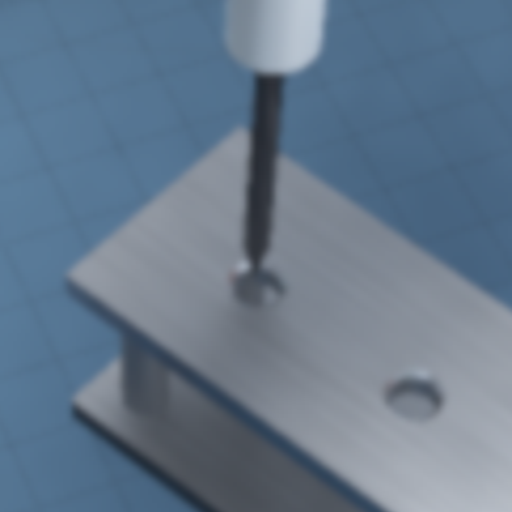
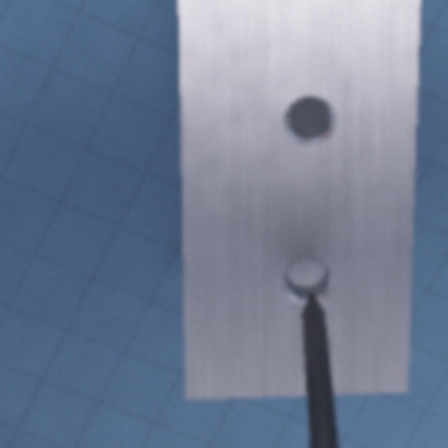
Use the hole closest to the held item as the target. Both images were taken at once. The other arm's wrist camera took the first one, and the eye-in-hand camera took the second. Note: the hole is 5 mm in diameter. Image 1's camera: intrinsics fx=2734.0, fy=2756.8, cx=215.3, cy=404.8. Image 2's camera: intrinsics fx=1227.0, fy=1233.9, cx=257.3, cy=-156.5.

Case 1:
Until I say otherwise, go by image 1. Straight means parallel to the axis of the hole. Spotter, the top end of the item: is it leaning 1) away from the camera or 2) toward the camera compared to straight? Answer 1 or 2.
1
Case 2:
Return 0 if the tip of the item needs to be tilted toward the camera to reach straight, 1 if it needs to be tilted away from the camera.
1
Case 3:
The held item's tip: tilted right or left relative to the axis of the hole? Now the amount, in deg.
left, 1°
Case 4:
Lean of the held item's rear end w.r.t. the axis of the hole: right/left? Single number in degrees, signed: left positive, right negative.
-1
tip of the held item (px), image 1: (254, 273)
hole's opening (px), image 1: (257, 283)
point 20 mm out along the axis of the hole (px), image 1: (263, 148)
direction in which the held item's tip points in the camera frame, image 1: [-0.04, 0.61, 0.79]
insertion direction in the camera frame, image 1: [-0.02, 0.59, 0.81]
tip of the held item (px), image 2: (311, 293)
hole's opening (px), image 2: (308, 282)
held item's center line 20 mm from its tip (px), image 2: (321, 414)
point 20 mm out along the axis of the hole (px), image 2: (326, 399)
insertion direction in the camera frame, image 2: [-0.05, -0.23, 0.97]
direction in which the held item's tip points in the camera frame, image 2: [-0.01, -0.23, 0.97]
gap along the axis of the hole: 1.6 mm
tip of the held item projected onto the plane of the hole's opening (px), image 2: (310, 284)
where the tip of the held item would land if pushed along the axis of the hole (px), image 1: (253, 283)
